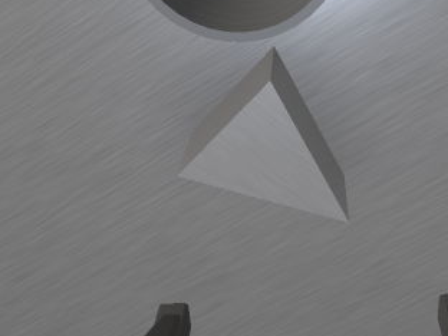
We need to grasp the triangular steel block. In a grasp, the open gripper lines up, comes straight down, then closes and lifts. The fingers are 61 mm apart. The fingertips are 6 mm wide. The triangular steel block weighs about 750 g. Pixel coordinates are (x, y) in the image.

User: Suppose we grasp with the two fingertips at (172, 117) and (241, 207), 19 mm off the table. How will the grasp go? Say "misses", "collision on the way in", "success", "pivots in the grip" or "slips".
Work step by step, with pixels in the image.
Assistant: Way in: clear.
The fingers overlap it by 19 mm from their tips.
They meet a corner or a slope.
That's too steep for friction to hold.
Answer: slips
